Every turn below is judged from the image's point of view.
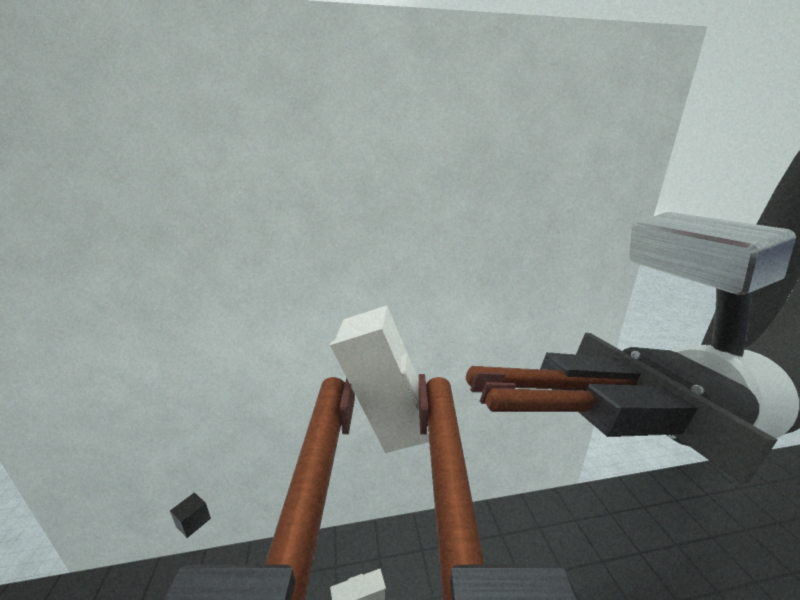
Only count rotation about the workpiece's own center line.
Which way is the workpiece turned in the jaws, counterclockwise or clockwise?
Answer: Counterclockwise

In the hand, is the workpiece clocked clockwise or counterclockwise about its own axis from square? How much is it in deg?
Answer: Counterclockwise, 20°
